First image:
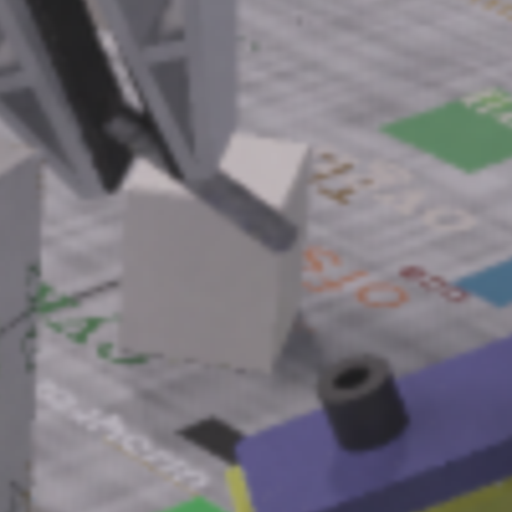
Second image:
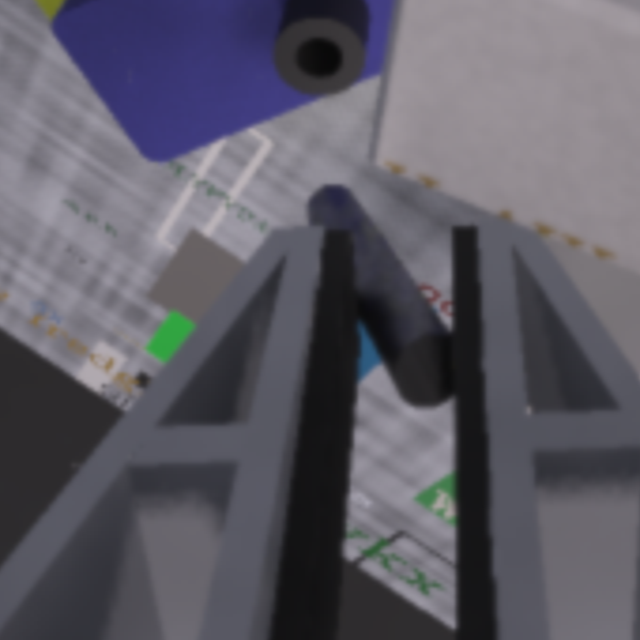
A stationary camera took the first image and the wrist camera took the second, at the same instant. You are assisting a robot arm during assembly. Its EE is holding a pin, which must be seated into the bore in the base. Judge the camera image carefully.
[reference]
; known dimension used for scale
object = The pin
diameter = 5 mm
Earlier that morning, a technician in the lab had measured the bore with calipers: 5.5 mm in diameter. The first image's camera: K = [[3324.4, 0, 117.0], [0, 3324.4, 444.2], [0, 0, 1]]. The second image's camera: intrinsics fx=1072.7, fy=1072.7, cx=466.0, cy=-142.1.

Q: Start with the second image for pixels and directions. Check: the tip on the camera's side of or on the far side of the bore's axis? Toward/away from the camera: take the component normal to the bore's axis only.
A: Far side
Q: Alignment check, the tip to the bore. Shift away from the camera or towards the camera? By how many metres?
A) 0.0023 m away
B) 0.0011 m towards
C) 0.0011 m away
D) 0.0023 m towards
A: D
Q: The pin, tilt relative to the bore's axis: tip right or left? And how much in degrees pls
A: Left, 12°
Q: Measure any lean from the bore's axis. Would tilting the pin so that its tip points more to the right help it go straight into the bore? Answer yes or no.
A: yes
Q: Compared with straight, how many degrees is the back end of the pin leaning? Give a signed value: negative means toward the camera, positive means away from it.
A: -26°
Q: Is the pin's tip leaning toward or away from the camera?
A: It's leaning away from the camera.
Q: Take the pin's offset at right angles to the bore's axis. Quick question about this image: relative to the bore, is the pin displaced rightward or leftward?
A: It's displaced rightward.
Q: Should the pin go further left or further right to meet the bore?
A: left
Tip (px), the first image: (284, 238)
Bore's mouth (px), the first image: (352, 377)
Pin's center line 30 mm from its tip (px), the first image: (133, 127)
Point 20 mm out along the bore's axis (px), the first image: (305, 257)
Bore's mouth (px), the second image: (319, 58)
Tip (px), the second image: (331, 209)
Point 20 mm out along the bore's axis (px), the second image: (297, 174)
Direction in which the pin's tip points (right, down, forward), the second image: [-0.31, 0.00, 0.95]
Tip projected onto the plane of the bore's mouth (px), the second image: (349, 79)
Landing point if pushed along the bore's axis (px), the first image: (335, 367)
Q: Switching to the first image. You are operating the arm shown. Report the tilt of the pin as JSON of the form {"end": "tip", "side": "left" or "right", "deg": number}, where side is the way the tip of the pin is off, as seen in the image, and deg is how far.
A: {"end": "tip", "side": "right", "deg": 25}
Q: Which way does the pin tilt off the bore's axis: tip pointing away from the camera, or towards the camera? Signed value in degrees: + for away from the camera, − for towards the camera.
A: 14
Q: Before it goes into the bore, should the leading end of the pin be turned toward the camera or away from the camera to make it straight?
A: toward
